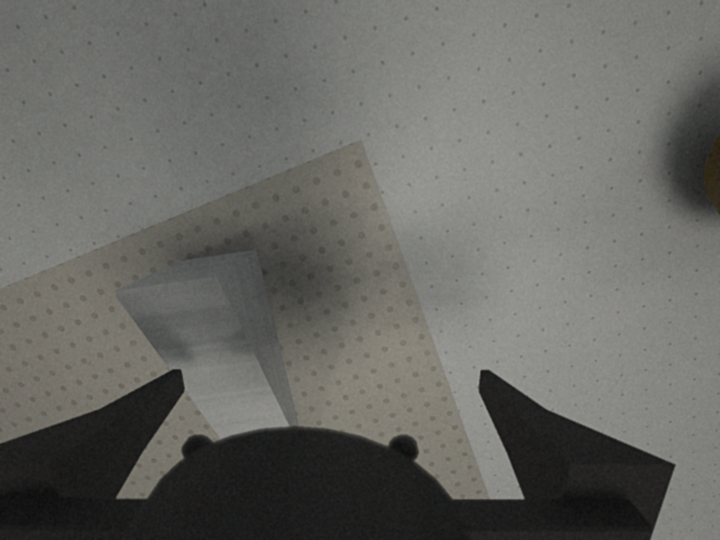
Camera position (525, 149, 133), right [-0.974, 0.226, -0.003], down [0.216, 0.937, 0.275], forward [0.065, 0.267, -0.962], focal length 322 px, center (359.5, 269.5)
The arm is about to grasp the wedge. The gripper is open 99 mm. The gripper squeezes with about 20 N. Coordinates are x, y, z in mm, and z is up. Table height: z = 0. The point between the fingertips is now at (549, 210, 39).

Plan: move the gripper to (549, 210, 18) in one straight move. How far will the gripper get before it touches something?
About 11 mm

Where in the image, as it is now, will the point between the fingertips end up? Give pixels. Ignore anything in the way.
(335, 347)
